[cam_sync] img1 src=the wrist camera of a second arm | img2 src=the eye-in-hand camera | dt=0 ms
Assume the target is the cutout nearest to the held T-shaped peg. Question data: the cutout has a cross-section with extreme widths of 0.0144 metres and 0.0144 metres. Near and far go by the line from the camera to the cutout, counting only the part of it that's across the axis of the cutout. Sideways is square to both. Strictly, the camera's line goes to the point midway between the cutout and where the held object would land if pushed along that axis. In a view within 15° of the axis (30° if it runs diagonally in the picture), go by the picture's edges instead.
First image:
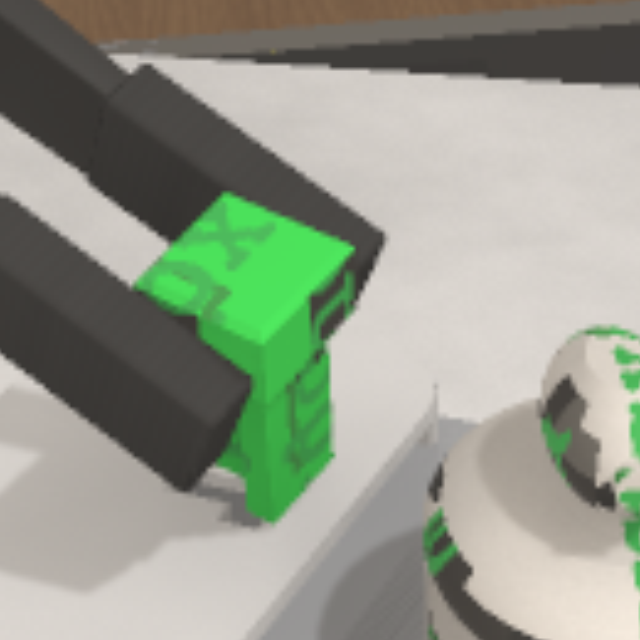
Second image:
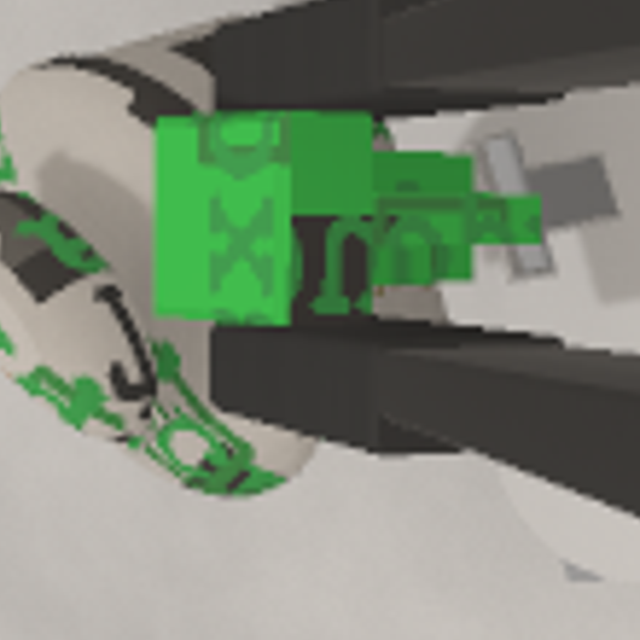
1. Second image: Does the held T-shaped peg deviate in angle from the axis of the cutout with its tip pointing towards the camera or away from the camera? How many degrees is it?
Towards, 4 degrees
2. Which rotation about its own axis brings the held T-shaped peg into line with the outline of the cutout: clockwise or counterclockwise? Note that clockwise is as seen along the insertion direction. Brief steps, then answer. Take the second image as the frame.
Across its tip, its midline runs from (490, 283) to (492, 153)
Matched to the cutout, that would run from (499, 282) to (483, 154)
So it's rolled about 11° clockwise
Final answer: Counterclockwise
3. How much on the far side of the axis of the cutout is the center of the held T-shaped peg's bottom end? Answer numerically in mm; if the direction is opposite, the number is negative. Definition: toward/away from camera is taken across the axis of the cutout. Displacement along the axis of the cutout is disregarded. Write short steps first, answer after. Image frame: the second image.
The second image: tip at (491, 218), cutout at (547, 199)
The first image: tip at (261, 469), cutout at (229, 486)
Let g be the gap along the axis, d the offset away from the second image's camera, and s the offset downward in the second image
s ≈ -0.8 mm
In the second image it looks 5.9 mm out along the axis: 0.55 g + 0.83 d = 5.9
In the first image it looks 1.9 mm out along the axis: 0.85 g - 0.16 d + 0.5 s = 1.9
Solving: g = 3.6 mm, d = 4.7 mm
Final answer: 4.7
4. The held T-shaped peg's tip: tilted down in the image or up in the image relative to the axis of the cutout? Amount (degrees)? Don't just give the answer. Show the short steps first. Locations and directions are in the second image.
Tip at (491, 218)
30 mm back along its center line: (270, 217)
If it were straight, that would be at (317, 302)
The difference has a component of 97.8 px up in the image
At about 11.08 px/mm, that's 97.8 / 11.08 = 8.8 mm
Its rear end leans asin(8.8 / 30) = 17° that way, so its tip points down in the image
Final answer: Down, 17 degrees
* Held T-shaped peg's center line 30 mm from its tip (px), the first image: (246, 302)
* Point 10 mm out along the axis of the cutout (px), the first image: (225, 420)
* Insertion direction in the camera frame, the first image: [0.09, 0.85, 0.53]
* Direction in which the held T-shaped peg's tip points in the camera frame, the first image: [0.12, 0.65, 0.75]
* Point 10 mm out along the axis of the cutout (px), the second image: (496, 224)
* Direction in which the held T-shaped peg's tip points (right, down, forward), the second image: [0.73, 0.00, 0.68]
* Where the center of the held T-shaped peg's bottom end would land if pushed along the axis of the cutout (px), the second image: (509, 209)
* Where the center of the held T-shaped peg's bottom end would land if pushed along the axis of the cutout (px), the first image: (263, 493)
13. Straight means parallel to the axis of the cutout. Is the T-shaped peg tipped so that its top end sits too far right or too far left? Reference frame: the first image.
left
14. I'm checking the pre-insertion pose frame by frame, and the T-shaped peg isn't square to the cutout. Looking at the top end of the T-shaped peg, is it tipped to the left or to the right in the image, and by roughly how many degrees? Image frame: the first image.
To the left, about 2°
